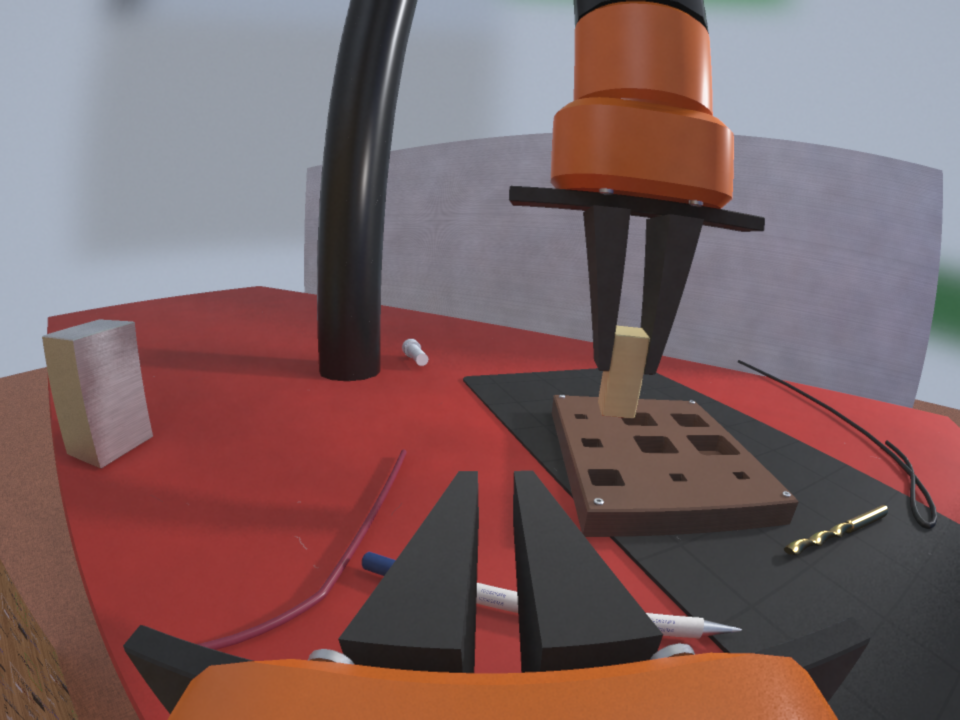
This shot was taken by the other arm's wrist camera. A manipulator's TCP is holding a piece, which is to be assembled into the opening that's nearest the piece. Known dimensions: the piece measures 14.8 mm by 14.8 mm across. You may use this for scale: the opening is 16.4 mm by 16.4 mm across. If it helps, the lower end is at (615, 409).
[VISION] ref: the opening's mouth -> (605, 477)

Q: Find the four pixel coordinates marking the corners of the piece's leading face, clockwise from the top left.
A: (597, 401), (628, 404), (634, 418), (601, 416)

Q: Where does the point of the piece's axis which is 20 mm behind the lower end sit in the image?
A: (623, 367)

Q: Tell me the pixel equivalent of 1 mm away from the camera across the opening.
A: 1.0

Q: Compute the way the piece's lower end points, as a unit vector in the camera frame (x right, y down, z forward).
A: [-0.06, 0.94, 0.33]

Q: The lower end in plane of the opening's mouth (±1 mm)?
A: No

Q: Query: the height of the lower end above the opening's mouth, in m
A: 0.0369

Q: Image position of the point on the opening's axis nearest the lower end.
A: (618, 406)

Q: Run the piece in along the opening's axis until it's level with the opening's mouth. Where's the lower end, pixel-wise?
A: (603, 482)

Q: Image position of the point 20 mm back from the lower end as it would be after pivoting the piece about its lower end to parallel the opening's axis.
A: (622, 366)

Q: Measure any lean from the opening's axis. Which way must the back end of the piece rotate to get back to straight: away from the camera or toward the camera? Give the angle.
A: Away from the camera, 4°

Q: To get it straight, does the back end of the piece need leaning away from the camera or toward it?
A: Away from the camera

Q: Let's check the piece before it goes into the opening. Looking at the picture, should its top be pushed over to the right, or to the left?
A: Left

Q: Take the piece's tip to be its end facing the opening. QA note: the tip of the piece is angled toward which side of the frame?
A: Left

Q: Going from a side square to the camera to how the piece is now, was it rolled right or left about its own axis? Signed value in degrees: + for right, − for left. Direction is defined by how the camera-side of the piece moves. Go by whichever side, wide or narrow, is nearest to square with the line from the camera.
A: 14

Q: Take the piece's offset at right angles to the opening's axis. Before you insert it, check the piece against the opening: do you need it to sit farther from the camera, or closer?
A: Farther

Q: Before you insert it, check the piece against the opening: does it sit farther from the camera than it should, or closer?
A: Closer
